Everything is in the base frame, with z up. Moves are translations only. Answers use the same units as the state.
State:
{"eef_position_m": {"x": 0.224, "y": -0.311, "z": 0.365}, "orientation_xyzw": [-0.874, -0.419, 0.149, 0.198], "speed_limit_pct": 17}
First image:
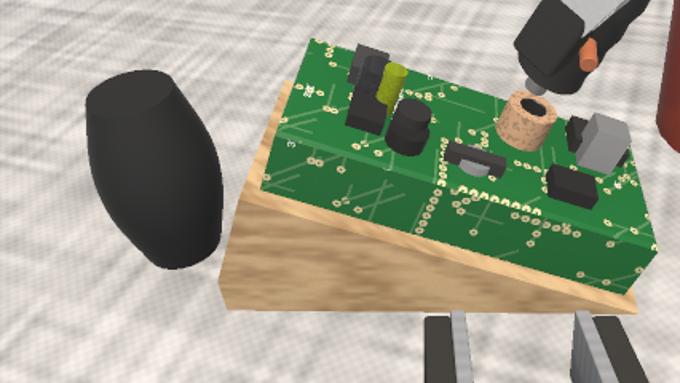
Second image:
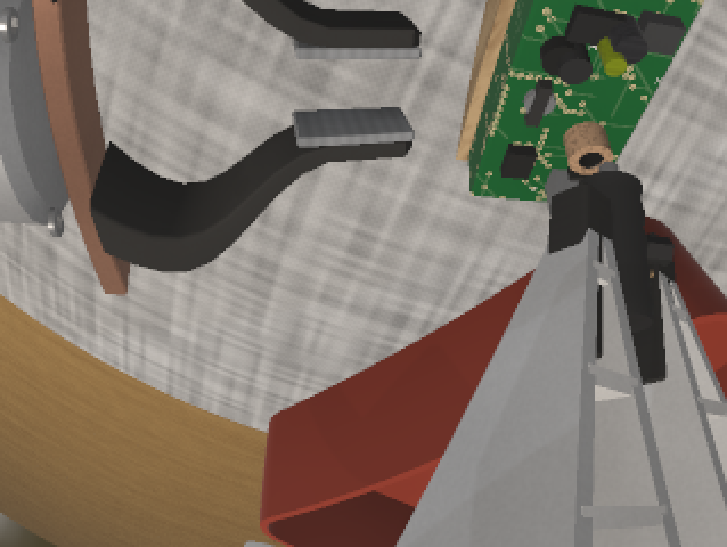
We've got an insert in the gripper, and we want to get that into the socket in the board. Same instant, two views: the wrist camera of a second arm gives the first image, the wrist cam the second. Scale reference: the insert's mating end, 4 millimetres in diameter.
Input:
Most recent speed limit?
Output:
17%
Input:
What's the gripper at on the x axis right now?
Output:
0.224
